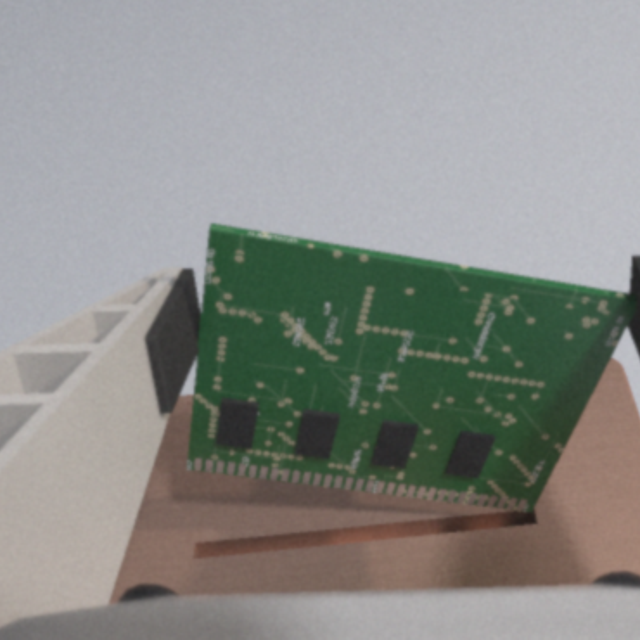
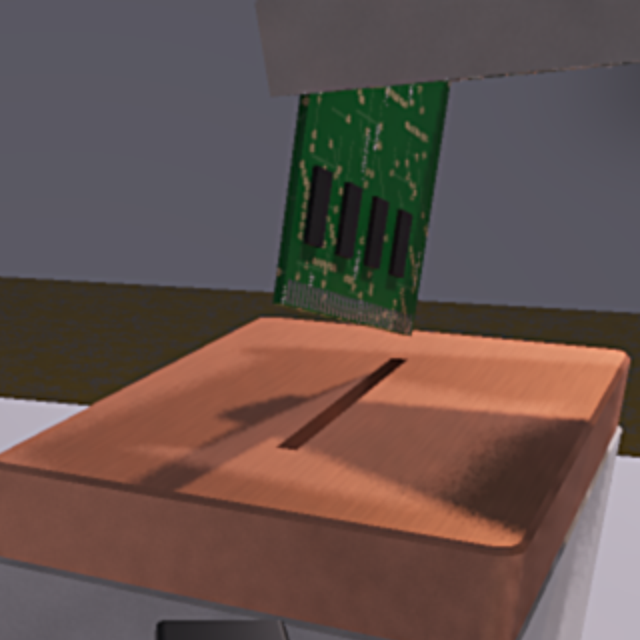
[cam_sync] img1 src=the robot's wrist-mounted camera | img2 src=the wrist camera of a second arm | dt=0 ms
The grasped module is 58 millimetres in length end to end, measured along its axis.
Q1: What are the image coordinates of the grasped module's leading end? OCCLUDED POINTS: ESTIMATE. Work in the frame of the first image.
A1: x=364, y=488

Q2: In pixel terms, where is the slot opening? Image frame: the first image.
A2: x=366, y=533

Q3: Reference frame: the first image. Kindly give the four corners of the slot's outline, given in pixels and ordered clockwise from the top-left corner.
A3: x=194, y=542, x=534, y=508, x=537, y=524, x=192, y=559

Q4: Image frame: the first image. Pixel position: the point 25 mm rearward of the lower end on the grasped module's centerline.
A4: x=390, y=403

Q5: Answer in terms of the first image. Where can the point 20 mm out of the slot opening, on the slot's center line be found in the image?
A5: x=358, y=475

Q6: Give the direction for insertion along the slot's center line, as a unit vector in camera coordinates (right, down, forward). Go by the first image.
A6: [0.03, 0.76, 0.64]

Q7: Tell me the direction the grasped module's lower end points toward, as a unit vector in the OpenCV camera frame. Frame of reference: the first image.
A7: [-0.23, 0.77, 0.59]

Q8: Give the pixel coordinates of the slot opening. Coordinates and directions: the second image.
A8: x=350, y=398

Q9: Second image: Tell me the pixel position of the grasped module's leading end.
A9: x=350, y=322

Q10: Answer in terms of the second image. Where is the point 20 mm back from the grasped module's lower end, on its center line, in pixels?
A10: x=367, y=206

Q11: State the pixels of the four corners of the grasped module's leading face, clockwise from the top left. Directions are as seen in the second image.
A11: x=275, y=304, x=284, y=305, x=409, y=336, x=402, y=335

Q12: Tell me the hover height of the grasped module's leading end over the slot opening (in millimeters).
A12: 13.5

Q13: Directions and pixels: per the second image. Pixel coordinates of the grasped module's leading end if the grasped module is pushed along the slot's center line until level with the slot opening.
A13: x=344, y=396

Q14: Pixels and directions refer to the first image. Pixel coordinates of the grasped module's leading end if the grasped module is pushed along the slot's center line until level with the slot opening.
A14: x=370, y=526

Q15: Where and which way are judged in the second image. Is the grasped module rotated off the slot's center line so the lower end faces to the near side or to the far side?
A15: near side

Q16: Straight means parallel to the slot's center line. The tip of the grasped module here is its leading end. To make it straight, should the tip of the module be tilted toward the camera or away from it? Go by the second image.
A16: The tip should be tilted 15° away from the camera.

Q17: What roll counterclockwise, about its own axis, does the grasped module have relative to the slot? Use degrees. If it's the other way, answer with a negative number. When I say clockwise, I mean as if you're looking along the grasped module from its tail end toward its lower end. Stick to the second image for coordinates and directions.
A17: -5

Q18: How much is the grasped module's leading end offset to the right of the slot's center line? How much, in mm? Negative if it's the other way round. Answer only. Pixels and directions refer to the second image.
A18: -1.1

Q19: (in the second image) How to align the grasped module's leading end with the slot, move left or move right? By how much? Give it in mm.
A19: 1.1 mm right

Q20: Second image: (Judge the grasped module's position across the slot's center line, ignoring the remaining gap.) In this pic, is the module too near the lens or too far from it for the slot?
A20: Too far

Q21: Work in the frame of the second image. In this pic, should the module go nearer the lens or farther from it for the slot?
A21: Nearer

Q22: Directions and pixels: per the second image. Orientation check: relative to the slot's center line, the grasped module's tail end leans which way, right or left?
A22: right

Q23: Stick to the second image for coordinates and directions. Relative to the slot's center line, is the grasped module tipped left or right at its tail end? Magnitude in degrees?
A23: 3 degrees right
